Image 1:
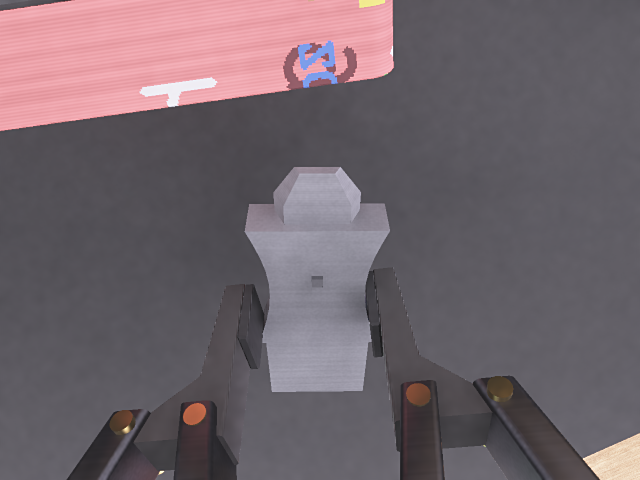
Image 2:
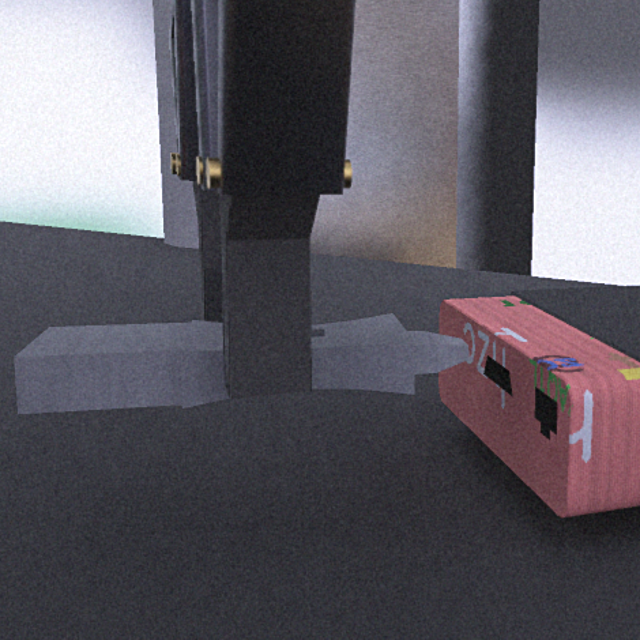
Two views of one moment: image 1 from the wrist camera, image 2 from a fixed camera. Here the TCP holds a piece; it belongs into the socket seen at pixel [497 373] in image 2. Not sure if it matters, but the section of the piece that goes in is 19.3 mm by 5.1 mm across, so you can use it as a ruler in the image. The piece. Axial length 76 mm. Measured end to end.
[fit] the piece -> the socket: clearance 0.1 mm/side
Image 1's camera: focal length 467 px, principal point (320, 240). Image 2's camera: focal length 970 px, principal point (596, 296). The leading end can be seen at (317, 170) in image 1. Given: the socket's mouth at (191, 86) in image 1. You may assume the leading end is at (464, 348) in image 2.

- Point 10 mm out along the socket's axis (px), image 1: (204, 130)
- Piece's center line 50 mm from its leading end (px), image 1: (317, 324)
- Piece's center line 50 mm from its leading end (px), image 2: (194, 360)
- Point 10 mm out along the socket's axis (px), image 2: (456, 377)
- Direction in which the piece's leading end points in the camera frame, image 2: [0.95, -0.03, 0.32]
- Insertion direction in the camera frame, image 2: [0.90, -0.05, 0.43]
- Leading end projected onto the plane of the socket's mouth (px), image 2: (538, 342)
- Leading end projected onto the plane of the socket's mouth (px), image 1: (306, 97)
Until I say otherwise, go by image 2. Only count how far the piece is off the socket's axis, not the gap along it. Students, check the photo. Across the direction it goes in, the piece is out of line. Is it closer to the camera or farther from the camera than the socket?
Closer
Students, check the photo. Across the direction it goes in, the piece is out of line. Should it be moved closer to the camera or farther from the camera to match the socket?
Farther
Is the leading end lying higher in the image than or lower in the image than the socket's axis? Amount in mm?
Higher, 6.1 mm
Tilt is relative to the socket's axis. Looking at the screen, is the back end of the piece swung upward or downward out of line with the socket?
upward
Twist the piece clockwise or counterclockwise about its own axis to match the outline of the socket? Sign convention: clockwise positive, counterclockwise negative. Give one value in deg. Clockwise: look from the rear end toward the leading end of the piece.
3
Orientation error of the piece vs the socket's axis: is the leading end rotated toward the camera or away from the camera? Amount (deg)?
Toward, 7°
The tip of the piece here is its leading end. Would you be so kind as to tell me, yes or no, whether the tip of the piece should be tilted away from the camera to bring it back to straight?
Yes
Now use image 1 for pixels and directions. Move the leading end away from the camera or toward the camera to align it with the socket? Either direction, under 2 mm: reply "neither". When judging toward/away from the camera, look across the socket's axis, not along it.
Away
